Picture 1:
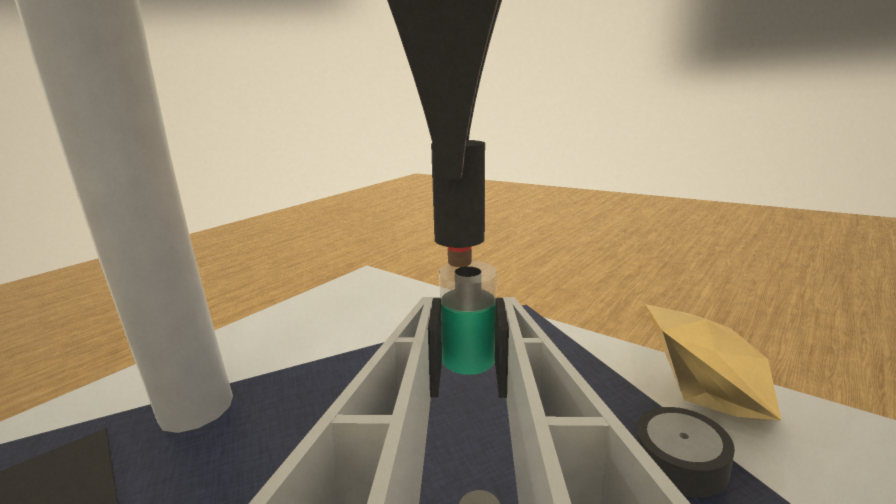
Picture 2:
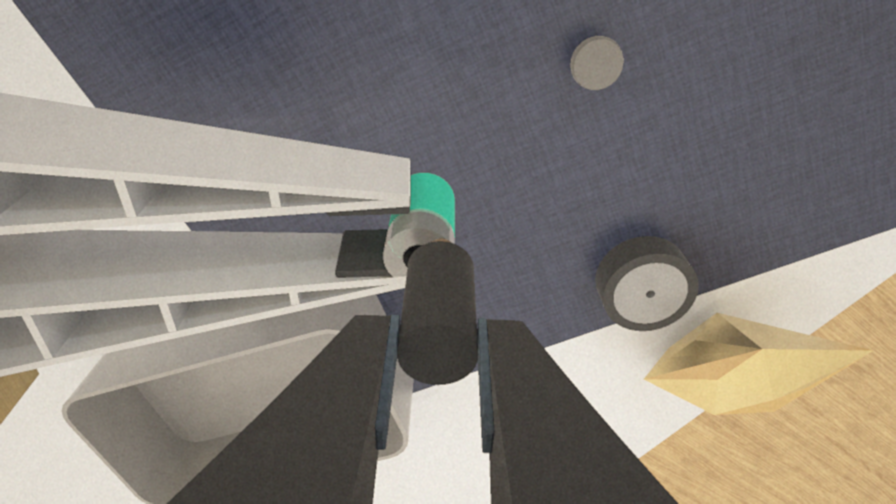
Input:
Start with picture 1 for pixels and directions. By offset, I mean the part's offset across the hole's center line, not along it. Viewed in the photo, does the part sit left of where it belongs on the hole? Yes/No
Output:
Yes
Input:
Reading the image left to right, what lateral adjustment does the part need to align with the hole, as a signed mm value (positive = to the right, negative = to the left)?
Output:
+1.9 mm
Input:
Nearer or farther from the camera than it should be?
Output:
farther
